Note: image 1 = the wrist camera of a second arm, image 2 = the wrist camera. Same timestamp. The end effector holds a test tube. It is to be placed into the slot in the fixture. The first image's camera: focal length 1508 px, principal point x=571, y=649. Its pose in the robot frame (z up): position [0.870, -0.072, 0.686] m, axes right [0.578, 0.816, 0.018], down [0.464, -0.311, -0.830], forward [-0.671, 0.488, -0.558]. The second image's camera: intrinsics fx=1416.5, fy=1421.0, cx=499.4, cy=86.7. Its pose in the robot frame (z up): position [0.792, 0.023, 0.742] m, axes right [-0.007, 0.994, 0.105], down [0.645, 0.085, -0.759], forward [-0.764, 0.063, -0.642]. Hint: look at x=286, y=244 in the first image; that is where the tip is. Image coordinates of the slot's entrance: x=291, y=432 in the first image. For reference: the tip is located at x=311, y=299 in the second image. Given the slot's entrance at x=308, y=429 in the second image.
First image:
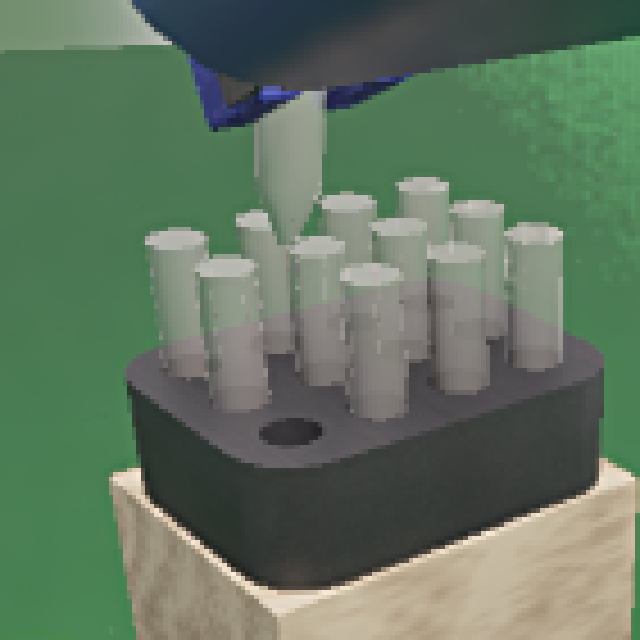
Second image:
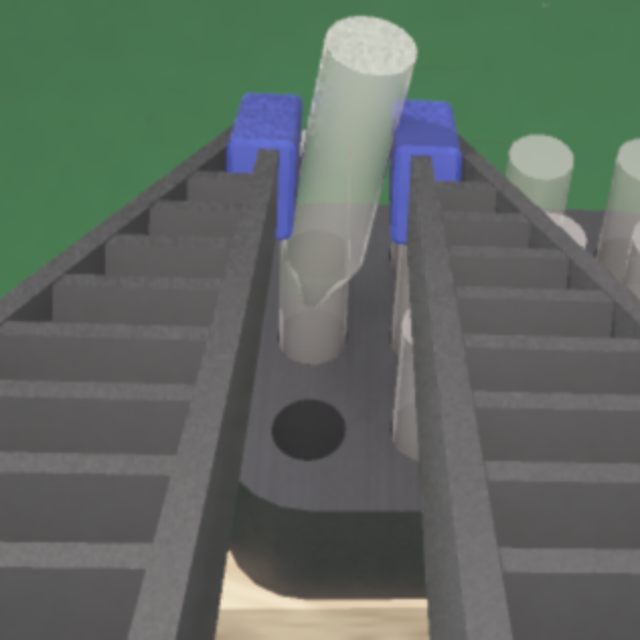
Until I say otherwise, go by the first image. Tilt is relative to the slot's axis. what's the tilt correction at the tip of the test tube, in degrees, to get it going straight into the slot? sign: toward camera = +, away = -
-4°
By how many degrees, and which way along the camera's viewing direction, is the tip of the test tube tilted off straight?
4° toward the camera
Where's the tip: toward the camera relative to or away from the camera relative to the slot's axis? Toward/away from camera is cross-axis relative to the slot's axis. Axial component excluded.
Toward
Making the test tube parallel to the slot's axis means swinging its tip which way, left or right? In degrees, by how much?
Right, 7°
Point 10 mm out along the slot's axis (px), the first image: x=285, y=370
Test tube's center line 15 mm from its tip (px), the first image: x=289, y=131
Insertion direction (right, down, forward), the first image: [-0.02, 0.83, 0.56]
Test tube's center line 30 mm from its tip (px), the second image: x=357, y=106
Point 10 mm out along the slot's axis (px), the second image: x=310, y=381
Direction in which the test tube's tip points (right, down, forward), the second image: [-0.24, 0.75, 0.62]
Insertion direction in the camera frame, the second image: [-0.11, 0.76, 0.64]
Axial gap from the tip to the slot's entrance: 30 mm
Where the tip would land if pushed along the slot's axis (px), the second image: x=307, y=453
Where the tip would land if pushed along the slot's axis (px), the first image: x=303, y=440
